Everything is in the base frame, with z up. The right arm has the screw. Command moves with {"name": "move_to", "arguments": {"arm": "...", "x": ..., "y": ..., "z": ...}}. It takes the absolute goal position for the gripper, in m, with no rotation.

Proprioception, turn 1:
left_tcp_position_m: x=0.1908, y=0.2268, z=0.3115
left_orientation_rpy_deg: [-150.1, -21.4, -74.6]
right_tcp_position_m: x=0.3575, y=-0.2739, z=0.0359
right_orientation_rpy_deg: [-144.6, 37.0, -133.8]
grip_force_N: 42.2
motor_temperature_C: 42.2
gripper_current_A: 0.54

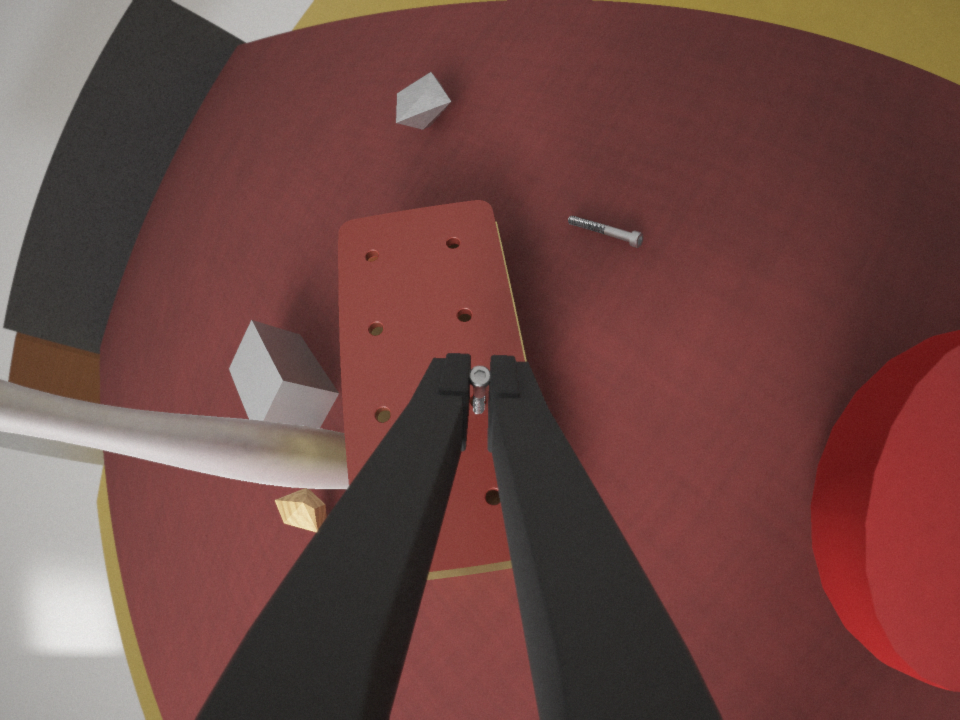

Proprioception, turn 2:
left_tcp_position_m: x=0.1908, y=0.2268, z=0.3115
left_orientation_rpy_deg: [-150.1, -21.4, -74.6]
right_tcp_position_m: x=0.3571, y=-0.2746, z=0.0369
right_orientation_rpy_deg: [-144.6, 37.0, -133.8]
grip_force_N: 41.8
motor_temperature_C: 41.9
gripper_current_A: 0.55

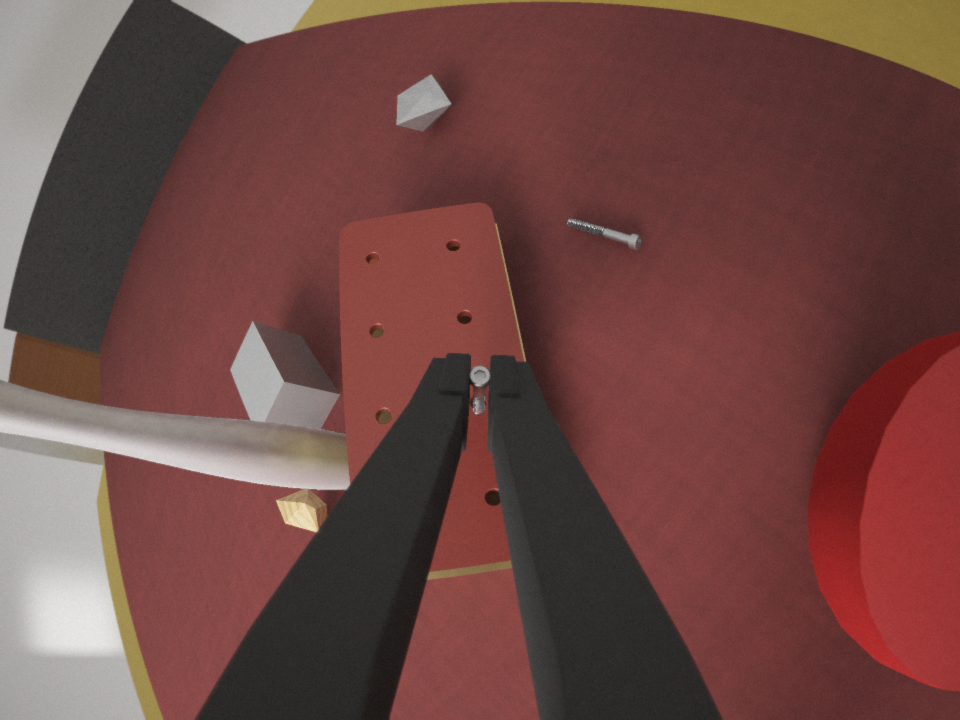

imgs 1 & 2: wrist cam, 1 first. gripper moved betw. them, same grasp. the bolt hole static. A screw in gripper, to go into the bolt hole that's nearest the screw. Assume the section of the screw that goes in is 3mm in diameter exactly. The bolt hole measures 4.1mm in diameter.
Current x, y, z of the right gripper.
x=0.3571, y=-0.2746, z=0.0369
